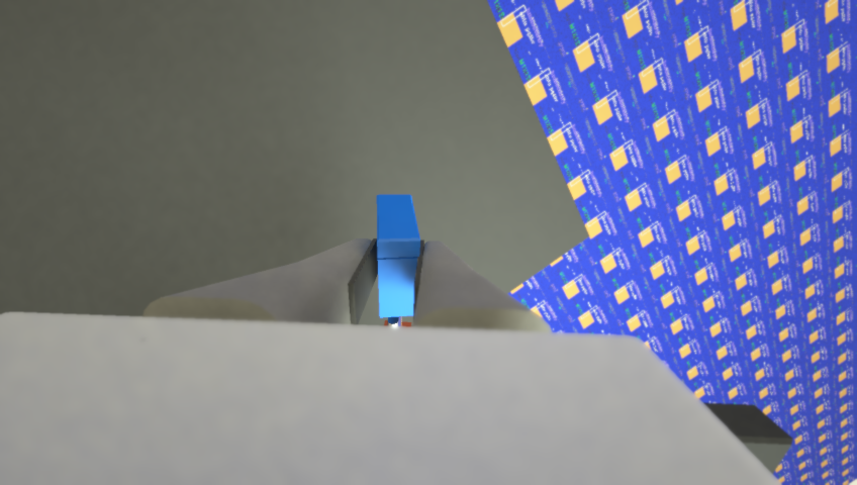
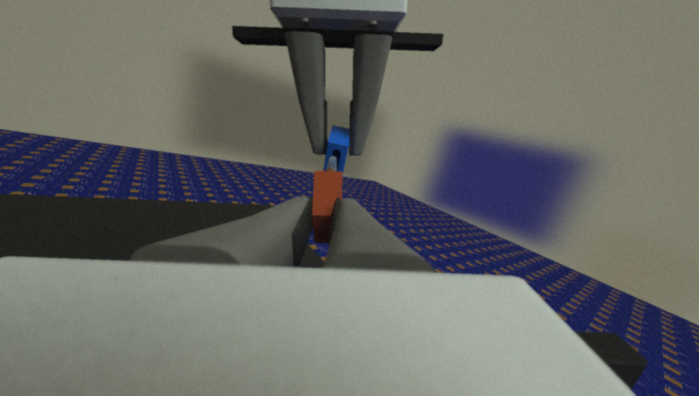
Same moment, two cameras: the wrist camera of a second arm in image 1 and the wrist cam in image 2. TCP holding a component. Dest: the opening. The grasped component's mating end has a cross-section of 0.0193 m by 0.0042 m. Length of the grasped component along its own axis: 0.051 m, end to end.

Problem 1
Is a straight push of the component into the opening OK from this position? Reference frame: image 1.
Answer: Not yet. Roll the component 9.9° clockwise, as seen from its tail end. Then push it straight in.

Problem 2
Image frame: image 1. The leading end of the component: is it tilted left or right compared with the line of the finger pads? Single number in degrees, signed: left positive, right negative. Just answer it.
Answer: 0.0
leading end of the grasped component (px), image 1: (395, 305)
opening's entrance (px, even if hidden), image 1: (395, 288)
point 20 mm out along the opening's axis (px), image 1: (395, 323)
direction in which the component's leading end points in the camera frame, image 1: [0.07, -0.80, -0.59]
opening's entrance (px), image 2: (334, 165)
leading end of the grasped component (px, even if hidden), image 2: (333, 171)
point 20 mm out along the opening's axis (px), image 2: (331, 181)
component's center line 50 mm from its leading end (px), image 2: (322, 227)
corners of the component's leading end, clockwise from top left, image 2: (329, 156), (336, 156), (336, 185), (329, 185)
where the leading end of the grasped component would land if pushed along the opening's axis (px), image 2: (334, 164)
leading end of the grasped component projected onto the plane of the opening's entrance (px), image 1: (395, 289)
